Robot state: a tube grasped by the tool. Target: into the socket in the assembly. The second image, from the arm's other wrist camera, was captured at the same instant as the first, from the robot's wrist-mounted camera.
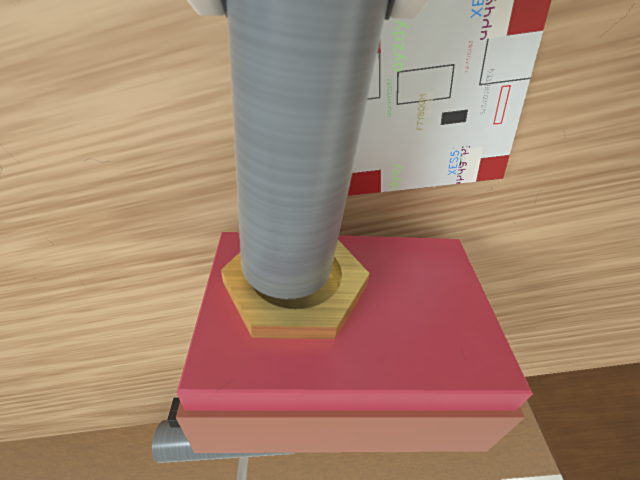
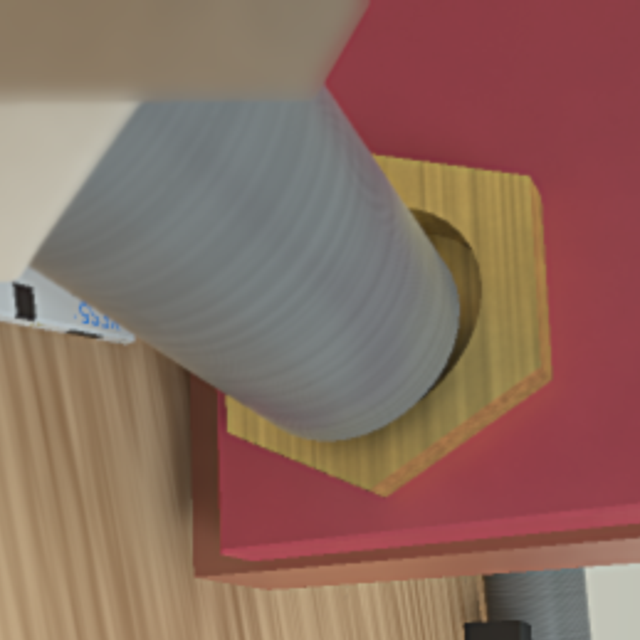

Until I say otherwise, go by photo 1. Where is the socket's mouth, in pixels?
[296, 271]

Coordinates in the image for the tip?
[287, 262]

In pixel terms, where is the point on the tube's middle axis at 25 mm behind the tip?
[290, 213]

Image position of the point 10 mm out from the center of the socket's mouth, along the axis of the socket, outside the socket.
[296, 253]

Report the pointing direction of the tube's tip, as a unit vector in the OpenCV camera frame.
[-0.12, 0.72, 0.69]

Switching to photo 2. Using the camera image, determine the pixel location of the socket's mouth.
[362, 317]

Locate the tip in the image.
[343, 336]

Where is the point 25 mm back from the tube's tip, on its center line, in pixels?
[280, 275]

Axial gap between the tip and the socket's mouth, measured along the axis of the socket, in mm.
3.1 mm

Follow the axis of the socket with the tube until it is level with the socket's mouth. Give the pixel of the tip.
[350, 342]

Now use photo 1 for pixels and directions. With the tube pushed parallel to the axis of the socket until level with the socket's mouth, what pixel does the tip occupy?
[287, 267]

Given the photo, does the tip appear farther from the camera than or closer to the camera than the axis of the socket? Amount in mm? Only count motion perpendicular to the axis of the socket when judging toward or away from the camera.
2.2 mm farther

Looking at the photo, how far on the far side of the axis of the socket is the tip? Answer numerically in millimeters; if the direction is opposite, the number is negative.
+2.2

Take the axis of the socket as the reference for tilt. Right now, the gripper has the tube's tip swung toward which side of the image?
Left

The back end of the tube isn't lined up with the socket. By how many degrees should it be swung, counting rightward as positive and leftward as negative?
-3°

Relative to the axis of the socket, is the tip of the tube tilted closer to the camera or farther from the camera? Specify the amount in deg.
2° farther

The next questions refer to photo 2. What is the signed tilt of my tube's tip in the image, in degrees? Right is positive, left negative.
-2°

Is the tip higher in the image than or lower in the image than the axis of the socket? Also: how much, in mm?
3.6 mm lower

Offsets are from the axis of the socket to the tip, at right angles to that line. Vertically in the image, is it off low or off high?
Low
